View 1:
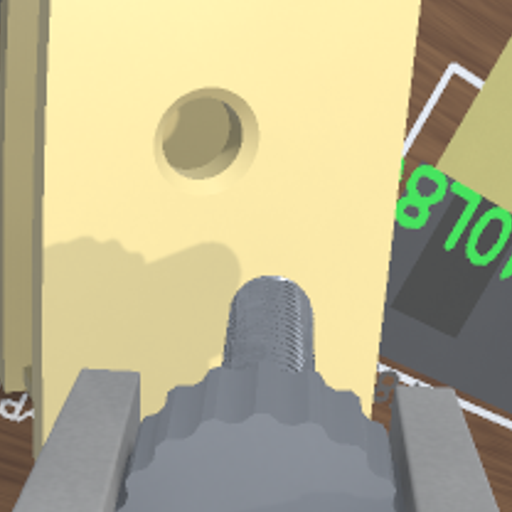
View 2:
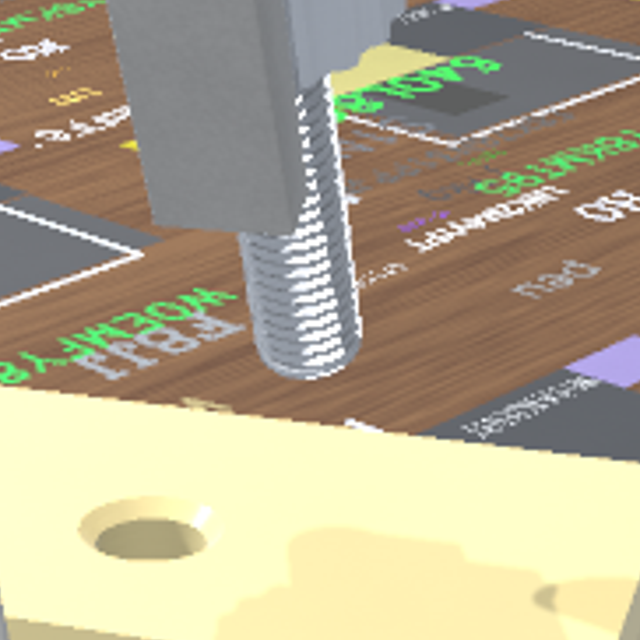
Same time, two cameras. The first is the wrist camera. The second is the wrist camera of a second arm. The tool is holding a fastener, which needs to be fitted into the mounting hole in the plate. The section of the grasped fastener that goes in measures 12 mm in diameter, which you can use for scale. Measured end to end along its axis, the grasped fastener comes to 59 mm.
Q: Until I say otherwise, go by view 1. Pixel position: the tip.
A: (271, 312)
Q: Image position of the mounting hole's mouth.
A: (207, 142)
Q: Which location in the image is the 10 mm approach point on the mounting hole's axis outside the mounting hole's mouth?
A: (229, 159)
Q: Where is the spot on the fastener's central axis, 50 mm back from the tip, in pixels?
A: (261, 497)
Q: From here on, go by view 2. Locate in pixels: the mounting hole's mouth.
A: (151, 527)
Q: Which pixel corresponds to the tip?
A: (309, 344)
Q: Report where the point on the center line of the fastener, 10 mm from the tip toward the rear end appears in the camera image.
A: (300, 279)
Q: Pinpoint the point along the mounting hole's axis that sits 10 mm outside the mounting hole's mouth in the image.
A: (149, 449)
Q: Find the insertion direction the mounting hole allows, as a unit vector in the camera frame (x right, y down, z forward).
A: [0.04, 0.94, 0.35]
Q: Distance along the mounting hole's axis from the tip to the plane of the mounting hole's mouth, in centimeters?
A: 2.44 cm
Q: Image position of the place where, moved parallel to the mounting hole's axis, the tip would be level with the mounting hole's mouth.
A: (308, 541)
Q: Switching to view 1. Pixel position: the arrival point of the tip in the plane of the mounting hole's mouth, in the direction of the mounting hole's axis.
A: (212, 254)
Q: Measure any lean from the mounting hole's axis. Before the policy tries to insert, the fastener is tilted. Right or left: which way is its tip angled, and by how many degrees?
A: Right, 23 degrees
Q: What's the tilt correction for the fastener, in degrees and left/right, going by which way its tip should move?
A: 23° left
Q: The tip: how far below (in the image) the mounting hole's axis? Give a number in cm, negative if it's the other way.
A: 1.85
